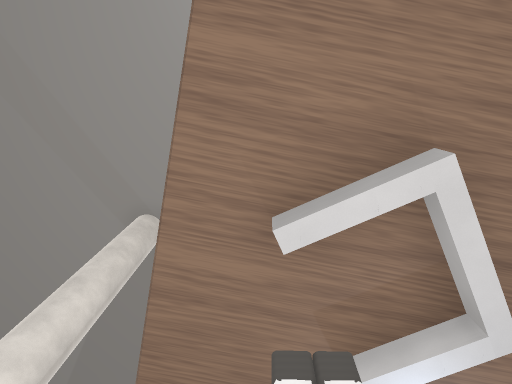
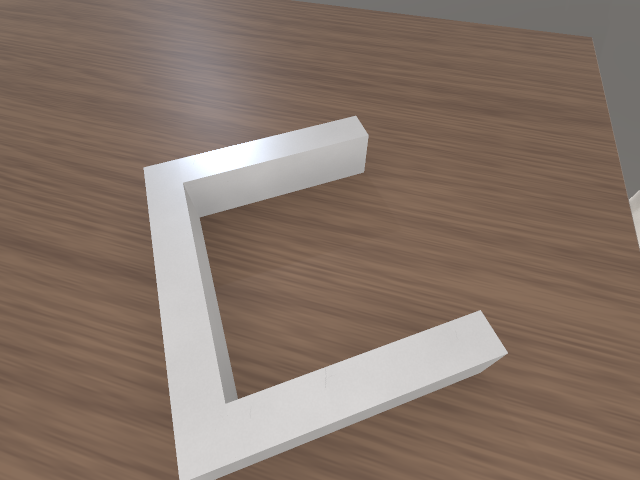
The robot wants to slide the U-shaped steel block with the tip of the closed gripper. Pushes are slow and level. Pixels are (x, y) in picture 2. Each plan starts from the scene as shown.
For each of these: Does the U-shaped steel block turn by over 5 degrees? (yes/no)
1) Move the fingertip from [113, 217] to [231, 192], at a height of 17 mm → yes
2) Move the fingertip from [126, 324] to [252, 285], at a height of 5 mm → no
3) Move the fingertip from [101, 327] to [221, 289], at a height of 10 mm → no
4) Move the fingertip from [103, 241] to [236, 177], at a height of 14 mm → yes
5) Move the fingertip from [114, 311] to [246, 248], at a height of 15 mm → yes
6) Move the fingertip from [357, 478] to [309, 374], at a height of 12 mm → no
